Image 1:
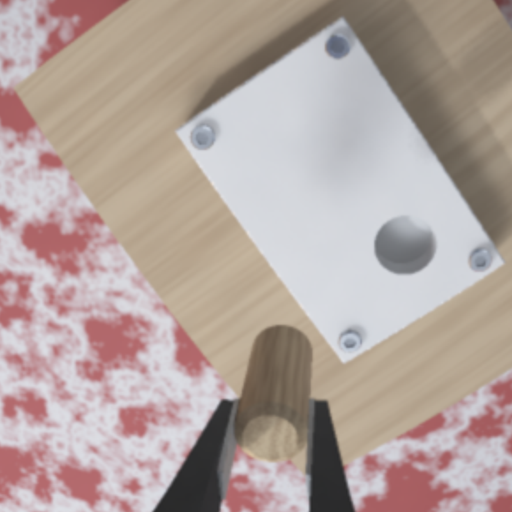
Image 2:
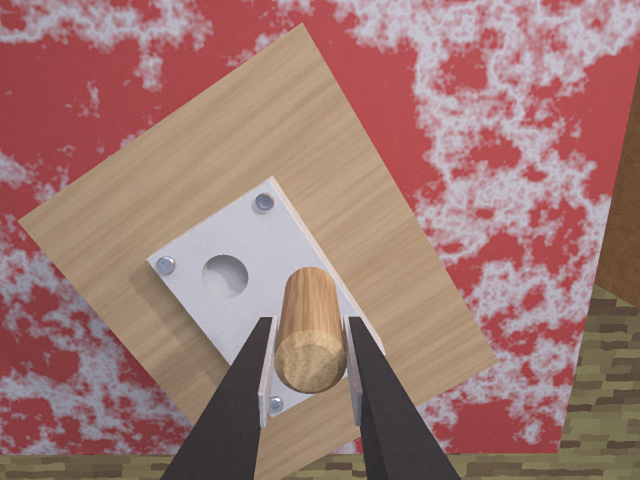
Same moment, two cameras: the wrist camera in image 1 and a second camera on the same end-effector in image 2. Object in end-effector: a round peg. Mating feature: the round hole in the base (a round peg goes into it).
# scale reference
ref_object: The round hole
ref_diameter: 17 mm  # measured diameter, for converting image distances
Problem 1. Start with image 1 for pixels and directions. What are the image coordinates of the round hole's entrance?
(405,245)

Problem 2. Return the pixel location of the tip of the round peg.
(282,348)

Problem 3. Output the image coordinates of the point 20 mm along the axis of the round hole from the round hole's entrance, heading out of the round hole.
(413,270)

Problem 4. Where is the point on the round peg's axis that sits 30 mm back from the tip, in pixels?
(273,416)

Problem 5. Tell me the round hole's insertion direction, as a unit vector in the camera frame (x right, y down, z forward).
[0.01, -0.09, 1.00]

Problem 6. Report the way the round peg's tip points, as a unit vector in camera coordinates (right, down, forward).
[0.01, -0.09, 1.00]

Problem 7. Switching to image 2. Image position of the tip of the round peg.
(310,288)

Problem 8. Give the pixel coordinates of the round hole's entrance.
(224,276)

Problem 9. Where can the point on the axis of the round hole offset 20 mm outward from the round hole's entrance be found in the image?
(212,299)

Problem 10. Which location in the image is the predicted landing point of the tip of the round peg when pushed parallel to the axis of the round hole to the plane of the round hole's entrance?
(310,247)

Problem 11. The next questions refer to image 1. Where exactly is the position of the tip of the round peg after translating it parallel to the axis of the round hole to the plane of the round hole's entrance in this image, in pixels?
(291,287)

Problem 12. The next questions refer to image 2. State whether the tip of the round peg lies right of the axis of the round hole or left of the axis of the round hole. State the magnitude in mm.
right, 26.0 mm

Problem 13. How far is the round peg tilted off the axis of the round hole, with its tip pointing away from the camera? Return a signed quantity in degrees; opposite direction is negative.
0

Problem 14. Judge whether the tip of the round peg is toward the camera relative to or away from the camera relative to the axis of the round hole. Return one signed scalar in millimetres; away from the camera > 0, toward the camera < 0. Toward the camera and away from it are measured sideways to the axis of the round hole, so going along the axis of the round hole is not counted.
-20.3

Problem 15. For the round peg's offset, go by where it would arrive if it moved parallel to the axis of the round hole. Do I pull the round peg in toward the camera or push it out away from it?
Push it out away from the camera, 20.3 mm.
